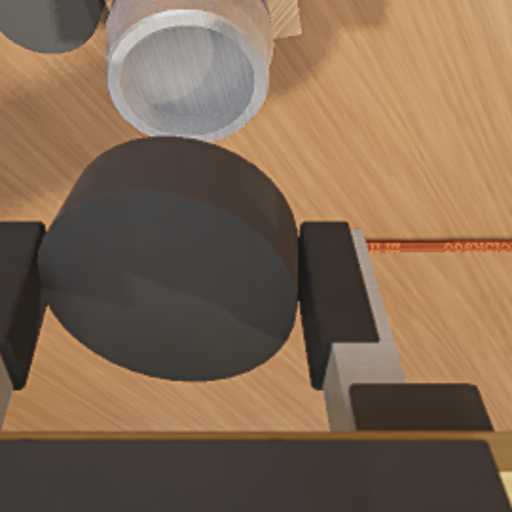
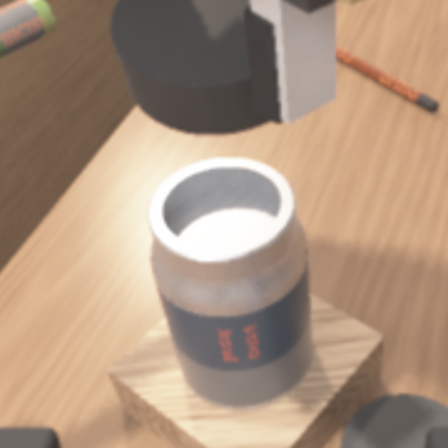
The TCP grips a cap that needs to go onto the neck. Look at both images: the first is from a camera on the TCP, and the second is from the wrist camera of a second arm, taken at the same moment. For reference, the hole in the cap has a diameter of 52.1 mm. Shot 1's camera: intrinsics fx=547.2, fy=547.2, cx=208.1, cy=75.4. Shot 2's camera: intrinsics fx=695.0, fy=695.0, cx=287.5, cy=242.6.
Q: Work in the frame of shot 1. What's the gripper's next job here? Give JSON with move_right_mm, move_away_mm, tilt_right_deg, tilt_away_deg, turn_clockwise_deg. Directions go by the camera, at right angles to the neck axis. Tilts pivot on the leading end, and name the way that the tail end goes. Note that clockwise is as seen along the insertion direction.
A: {"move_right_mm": -0.5, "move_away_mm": -7.4, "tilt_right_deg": 9, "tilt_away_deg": 7, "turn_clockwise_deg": 0}
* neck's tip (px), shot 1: [187, 84]
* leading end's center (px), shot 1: [181, 232]
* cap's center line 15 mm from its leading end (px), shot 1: [167, 282]
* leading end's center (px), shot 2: [221, 65]
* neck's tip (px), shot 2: [221, 204]
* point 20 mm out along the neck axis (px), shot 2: [213, 157]
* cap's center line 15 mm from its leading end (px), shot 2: [213, 23]
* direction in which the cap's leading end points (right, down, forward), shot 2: [0.06, 0.54, 0.84]
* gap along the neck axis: 50.1 mm
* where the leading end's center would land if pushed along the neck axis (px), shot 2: [239, 194]
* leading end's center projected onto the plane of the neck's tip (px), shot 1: [187, 103]
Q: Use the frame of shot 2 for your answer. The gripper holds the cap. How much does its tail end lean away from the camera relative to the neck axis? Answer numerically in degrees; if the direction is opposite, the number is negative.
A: -11.2
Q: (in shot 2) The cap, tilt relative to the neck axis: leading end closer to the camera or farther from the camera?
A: farther
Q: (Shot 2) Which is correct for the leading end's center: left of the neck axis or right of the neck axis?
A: right
